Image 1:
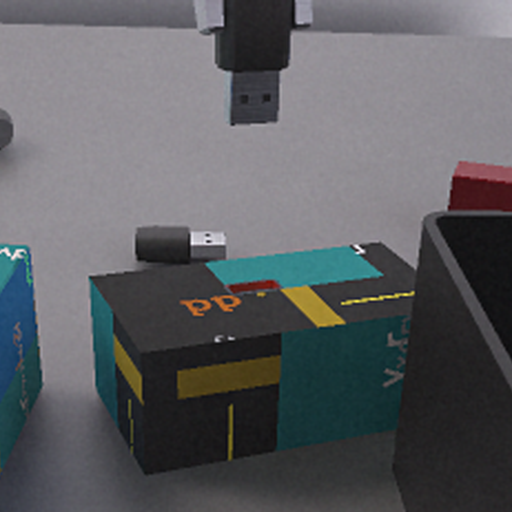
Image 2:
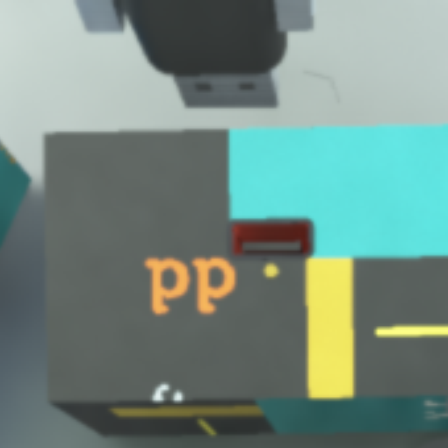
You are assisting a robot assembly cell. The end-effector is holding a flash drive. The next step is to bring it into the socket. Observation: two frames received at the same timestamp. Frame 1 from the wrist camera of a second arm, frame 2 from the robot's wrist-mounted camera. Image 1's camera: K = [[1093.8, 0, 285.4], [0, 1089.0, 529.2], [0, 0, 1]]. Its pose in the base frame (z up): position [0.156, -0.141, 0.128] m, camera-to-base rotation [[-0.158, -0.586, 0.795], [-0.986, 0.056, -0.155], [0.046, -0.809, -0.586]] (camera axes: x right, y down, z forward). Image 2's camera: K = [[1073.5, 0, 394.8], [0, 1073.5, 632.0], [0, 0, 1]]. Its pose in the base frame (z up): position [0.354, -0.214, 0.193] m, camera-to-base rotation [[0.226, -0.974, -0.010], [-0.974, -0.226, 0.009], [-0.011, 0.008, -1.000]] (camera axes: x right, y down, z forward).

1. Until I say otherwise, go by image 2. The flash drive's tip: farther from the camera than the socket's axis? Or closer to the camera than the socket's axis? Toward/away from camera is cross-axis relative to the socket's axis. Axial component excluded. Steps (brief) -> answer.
Image 2: tip at [232, 91], socket at [270, 239]
Image 1: tip at [251, 121], socket at [253, 286]
Let g be the gap along the axis, d the offset away from image 2's camera, and s the offset to the right in image 2
s ≈ 1.6 mm
In image 2 it looks 18.1 mm out along the axis: 0.35 g + 0.93 d - 0.01 s = 18.1
In image 1 it looks 37.5 mm out along the axis: 0.92 g + 0.3 d + 0.26 s = 37.5
Solving: g = 38.7 mm, d = 4.9 mm
Final answer: farther

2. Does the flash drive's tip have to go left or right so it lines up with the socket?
left

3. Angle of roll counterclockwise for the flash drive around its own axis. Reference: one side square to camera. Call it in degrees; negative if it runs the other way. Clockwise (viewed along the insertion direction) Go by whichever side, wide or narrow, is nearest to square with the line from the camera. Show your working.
Across its tip, its midline runs from [185, 91] to [279, 90]
Square to the camera, that would run from [187, 105] to [277, 76]
So it's rolled about 18° clockwise
Final answer: -18
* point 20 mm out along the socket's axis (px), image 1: [255, 208]
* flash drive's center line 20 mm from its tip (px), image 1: [253, 28]
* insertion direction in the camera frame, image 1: [-0.05, 0.81, 0.59]
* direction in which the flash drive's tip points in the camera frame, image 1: [-0.05, 0.81, 0.59]
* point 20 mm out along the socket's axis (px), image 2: [253, 189]
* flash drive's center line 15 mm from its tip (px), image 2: [210, 25]
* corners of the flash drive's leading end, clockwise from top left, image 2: [185, 73], [279, 72], [279, 108], [185, 109]
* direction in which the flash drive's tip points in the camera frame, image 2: [0.01, -0.01, 1.00]
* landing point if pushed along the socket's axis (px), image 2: [271, 209]
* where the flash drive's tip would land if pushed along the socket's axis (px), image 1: [246, 279]

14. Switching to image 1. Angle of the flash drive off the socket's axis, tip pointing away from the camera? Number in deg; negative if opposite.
0
